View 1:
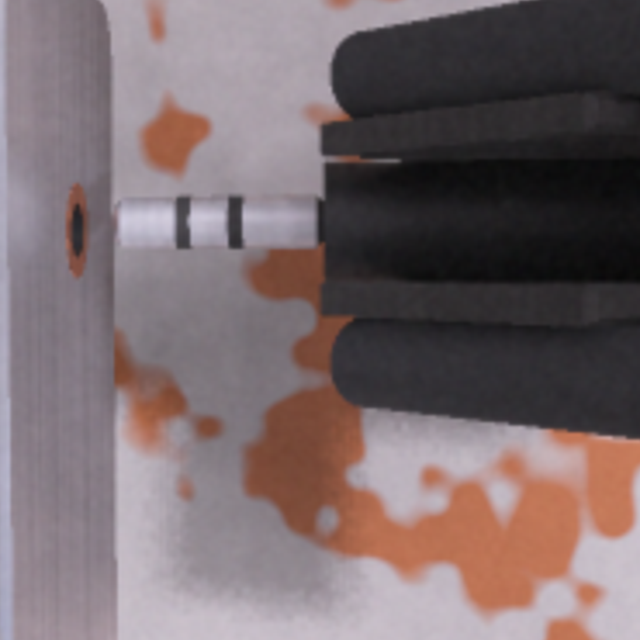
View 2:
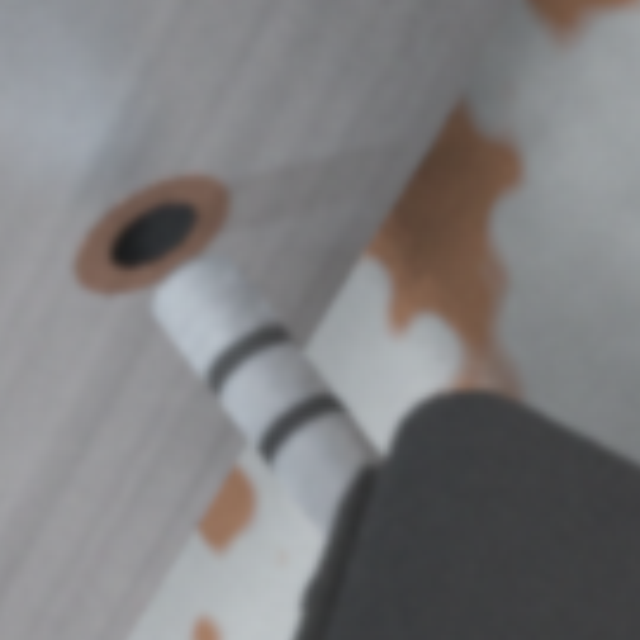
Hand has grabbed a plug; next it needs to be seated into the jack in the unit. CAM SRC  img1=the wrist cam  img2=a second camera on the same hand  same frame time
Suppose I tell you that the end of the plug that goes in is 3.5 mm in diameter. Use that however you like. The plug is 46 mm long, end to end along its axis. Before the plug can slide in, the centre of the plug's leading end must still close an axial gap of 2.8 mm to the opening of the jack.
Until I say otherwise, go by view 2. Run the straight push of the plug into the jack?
Not yet. Shift the plug 1 mm away from the viewer. Then guide it straight in.
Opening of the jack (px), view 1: (76,230)
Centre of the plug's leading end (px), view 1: (115,223)
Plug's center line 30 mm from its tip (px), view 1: (575,220)
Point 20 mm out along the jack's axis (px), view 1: (374,229)
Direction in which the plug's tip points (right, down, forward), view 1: [-0.99, 0.00, 0.17]
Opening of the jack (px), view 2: (153,234)
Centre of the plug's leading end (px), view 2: (187,278)
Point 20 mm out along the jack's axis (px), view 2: (431,627)
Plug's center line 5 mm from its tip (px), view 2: (259,372)
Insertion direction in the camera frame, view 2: [-0.61, -0.71, 0.36]
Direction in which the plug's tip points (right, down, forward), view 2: [-0.63, -0.70, 0.32]
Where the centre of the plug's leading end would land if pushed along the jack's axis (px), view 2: (150,226)
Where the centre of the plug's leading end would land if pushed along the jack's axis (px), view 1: (75,223)
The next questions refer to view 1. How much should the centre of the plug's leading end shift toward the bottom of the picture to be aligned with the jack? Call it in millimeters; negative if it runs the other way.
1
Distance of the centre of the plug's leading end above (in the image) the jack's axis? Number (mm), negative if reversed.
1
